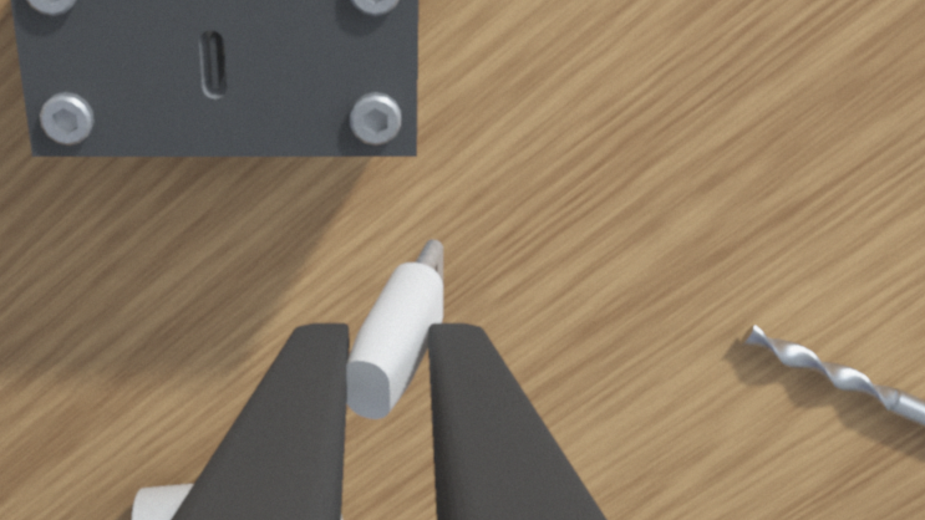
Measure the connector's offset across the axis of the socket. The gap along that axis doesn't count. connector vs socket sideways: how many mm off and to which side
31.9 mm, right
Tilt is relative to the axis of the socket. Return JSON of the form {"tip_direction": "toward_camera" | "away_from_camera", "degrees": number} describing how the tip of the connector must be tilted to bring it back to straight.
{"tip_direction": "away_from_camera", "degrees": 12}
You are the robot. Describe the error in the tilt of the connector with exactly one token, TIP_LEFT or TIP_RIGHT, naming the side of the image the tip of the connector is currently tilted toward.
TIP_RIGHT
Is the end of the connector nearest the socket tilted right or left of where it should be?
right
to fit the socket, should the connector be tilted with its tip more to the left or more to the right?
left
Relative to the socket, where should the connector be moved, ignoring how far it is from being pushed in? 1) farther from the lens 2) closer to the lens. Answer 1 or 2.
2
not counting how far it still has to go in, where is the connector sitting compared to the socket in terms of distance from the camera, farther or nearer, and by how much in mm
farther, 20.2 mm
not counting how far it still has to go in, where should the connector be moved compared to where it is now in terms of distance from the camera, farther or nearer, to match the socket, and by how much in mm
nearer, 20.2 mm
